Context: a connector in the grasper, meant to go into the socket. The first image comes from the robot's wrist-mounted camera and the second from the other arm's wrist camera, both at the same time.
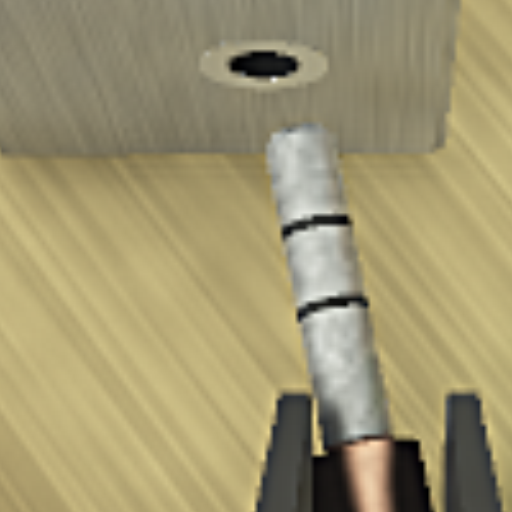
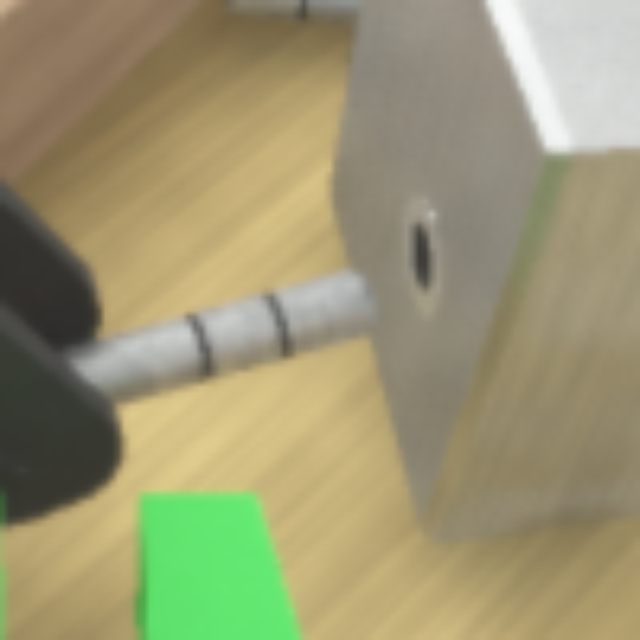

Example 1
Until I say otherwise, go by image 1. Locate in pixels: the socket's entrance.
(263,64)

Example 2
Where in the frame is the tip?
(297,133)

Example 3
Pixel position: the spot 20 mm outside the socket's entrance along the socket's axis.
(259,276)

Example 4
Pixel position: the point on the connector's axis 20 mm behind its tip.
(339,343)

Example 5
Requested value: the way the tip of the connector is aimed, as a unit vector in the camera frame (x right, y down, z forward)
[-0.19, -0.97, 0.14]

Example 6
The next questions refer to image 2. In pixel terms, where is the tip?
(365,300)

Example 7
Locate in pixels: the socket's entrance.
(422,256)

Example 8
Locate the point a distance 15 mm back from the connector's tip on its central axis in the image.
(216,342)

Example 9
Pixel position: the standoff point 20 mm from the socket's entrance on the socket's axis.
(213,277)

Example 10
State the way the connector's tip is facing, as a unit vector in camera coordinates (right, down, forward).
[0.95, -0.27, 0.16]

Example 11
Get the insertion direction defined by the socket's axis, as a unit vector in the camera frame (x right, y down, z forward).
[0.99, -0.11, 0.06]

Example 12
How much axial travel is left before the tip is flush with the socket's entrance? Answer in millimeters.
6.0 mm

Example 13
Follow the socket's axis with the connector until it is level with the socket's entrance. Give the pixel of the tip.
(427,293)

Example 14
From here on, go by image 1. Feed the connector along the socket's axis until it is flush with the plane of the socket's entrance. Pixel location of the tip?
(298,71)

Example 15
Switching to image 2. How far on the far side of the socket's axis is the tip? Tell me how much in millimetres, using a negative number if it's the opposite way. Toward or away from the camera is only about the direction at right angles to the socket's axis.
-0.4

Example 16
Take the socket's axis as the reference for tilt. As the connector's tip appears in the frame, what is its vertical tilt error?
Tip tilted up

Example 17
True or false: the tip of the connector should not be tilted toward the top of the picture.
True

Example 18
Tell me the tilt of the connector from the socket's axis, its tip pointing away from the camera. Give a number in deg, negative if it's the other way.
6

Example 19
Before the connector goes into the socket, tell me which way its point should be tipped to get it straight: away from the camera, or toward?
Toward

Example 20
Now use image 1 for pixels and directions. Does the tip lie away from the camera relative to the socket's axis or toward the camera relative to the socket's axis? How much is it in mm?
1.6 mm away

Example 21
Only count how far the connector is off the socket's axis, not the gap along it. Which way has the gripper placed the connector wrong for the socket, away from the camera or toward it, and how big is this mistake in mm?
Away from the camera, 1.6 mm.
